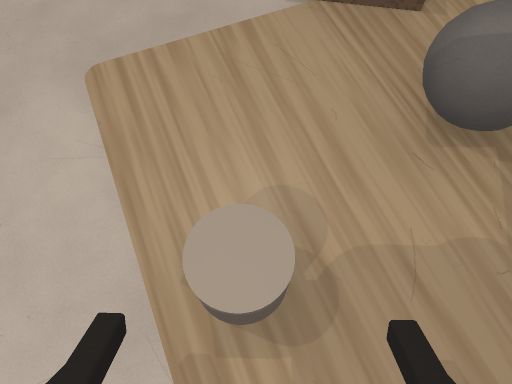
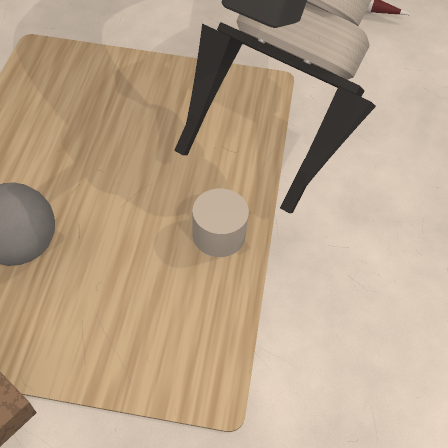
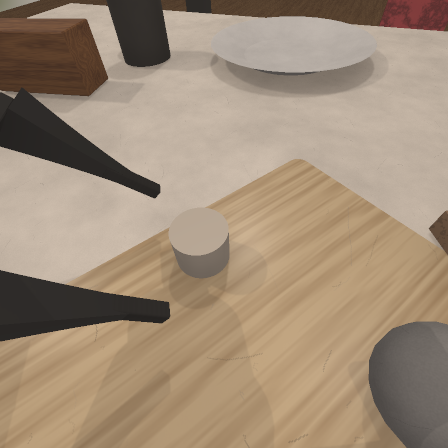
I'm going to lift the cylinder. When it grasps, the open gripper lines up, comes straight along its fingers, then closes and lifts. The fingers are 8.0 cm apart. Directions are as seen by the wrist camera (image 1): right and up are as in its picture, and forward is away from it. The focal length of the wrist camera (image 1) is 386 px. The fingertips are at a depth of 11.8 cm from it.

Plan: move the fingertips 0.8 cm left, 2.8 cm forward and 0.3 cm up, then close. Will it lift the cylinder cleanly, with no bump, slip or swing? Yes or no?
Yes

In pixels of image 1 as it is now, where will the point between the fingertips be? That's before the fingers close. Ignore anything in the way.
(235, 293)

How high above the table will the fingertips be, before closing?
0.9 cm
